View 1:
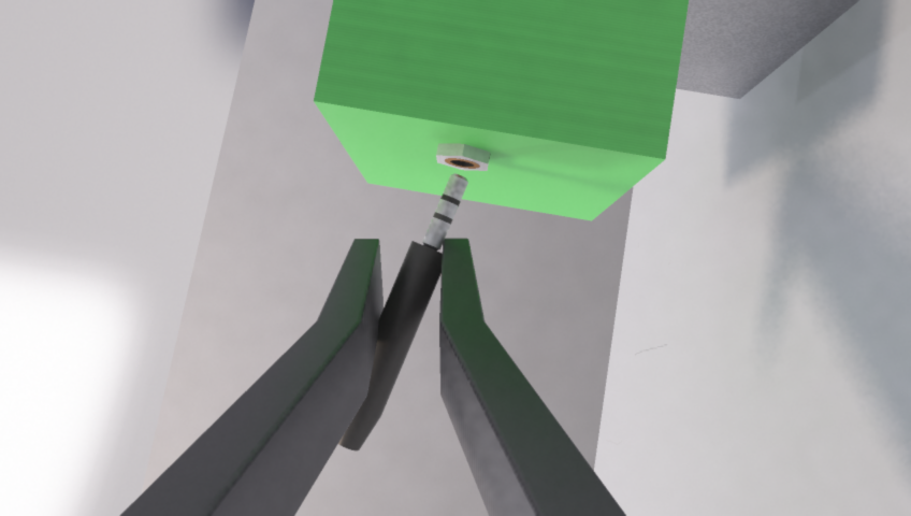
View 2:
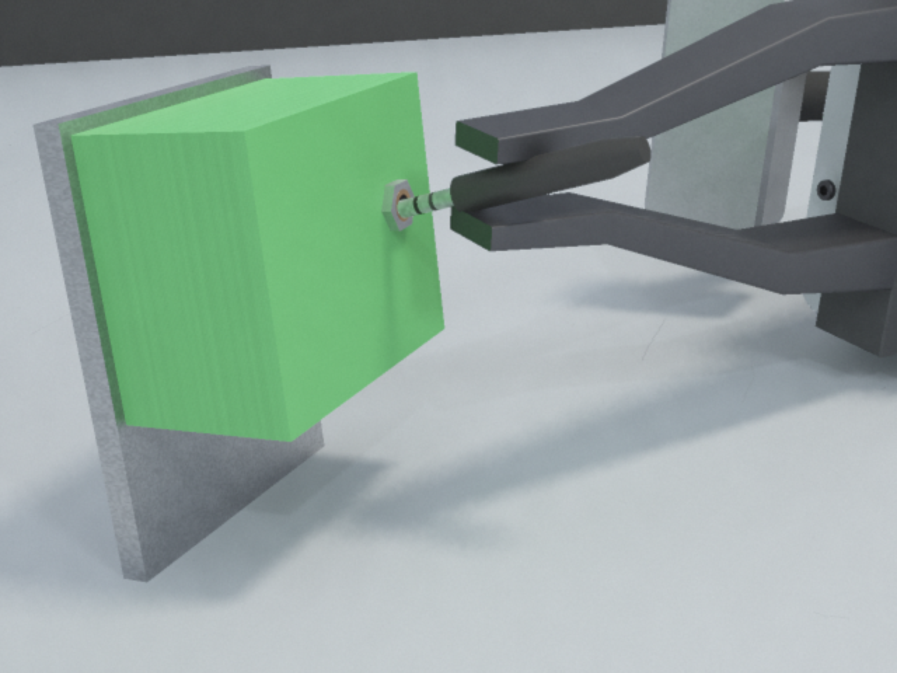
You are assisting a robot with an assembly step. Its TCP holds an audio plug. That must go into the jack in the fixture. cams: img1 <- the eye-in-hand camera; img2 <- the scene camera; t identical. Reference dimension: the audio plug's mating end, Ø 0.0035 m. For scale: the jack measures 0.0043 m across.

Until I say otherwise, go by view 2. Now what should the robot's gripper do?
Tilt the audio plug's rear end 11.6° down in the image and 7.5° away from the camera, pivoting on its tip. Shift the audio plug 0.9 mm up in the image and 3.7 mm away from the camera. Then guide it straight in.
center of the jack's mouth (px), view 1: (462, 163)
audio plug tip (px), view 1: (460, 176)
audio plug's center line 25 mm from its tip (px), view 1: (406, 305)
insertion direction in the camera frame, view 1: [0.17, -0.98, 0.09]
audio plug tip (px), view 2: (400, 209)
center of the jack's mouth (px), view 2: (403, 205)
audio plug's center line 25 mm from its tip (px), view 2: (510, 182)
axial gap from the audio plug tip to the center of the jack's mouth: 1.4 mm
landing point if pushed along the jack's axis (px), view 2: (394, 209)
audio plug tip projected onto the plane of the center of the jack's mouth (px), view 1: (462, 168)
